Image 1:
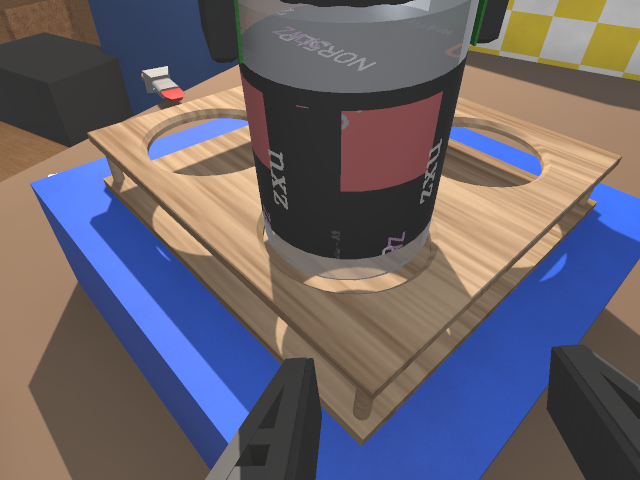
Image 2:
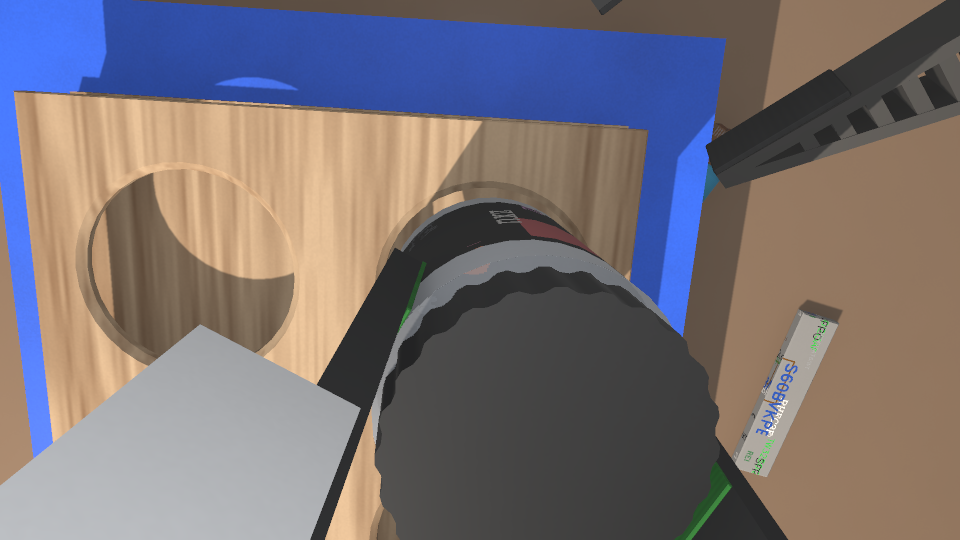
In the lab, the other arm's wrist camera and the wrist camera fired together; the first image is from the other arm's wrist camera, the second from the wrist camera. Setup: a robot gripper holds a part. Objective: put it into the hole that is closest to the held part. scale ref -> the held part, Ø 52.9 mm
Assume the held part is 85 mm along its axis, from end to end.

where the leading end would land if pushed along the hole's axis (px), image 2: [488, 292]
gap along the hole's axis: 2.5 mm
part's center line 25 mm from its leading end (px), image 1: [347, 158]
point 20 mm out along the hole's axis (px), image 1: [351, 175]
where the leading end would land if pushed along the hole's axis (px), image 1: [345, 227]
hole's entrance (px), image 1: [347, 226]
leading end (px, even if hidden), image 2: [488, 295]
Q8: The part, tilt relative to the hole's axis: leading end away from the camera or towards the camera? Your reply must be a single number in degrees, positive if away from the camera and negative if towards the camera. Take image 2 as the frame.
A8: 0.7
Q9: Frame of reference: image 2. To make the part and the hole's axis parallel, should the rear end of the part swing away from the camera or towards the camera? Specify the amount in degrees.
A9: 0.7° away
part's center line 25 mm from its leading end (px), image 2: [499, 324]
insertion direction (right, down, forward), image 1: [-0.02, 0.76, 0.65]
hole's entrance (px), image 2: [485, 291]
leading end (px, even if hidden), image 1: [345, 221]
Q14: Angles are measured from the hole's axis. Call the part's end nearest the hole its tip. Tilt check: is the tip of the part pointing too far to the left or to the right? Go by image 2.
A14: left
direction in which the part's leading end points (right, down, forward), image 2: [-0.09, -0.23, 0.97]
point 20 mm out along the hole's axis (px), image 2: [486, 315]
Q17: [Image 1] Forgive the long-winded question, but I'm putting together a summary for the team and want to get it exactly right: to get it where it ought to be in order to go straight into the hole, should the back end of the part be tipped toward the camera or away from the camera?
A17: Away
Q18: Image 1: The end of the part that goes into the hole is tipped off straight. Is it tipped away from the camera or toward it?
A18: away
